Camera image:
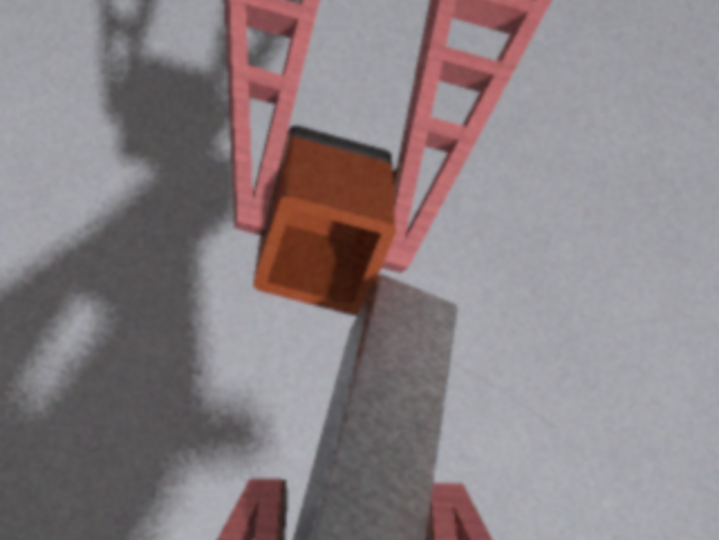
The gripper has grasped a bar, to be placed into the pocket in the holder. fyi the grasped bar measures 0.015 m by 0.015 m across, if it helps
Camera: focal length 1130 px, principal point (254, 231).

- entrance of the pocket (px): (322, 258)
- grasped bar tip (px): (402, 321)
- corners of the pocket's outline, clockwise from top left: (291, 208), (381, 233), (352, 305), (266, 282)
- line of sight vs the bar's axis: 36°
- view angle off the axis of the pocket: 34°
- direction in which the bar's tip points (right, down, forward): [0.23, -0.51, 0.83]
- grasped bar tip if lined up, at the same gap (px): (322, 263)
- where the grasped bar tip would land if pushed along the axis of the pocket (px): (402, 316)

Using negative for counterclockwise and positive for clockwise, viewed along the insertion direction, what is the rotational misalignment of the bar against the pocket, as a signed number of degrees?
+3°

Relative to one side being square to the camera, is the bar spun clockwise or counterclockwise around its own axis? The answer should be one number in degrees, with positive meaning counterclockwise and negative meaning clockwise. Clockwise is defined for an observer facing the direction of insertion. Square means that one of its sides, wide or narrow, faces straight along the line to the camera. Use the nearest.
-13

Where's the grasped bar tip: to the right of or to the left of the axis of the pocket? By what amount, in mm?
13 mm right

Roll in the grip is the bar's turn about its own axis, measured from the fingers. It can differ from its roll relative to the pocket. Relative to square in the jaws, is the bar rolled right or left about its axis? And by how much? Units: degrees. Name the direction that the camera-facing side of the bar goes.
21° right

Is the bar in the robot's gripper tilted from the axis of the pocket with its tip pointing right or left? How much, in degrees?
9° right

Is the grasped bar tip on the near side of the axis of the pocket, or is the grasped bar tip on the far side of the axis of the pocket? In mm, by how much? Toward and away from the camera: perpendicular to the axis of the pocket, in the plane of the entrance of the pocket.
12 mm to the far side
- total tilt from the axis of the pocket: 9°
